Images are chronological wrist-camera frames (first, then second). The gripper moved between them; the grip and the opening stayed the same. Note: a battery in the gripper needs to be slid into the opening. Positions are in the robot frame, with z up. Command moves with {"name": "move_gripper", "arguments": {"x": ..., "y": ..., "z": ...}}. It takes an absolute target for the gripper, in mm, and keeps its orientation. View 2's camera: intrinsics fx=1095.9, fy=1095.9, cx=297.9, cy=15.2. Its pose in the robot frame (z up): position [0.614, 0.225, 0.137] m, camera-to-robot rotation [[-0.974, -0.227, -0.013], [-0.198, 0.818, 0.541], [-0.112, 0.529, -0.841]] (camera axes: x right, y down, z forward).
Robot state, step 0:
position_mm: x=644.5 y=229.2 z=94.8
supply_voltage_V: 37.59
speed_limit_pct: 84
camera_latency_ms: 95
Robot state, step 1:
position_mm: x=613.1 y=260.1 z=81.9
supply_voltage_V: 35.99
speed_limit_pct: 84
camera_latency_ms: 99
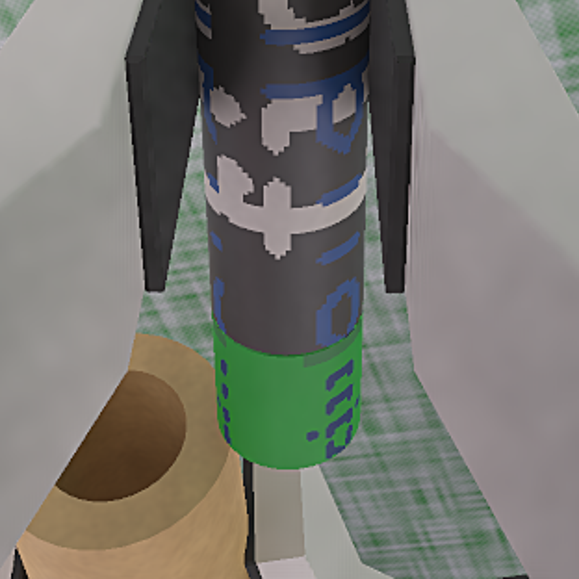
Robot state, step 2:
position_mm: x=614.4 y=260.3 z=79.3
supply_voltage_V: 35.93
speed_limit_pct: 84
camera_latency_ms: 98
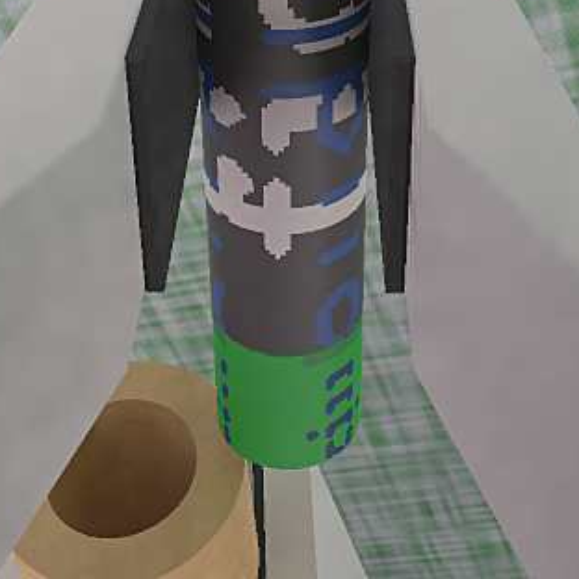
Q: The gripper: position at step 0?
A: x=644.5 y=229.2 z=94.8

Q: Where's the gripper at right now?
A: x=614.4 y=260.3 z=79.3

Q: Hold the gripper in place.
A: {"name": "move_gripper", "arguments": {"x": 614.4, "y": 260.3, "z": 79.3}}
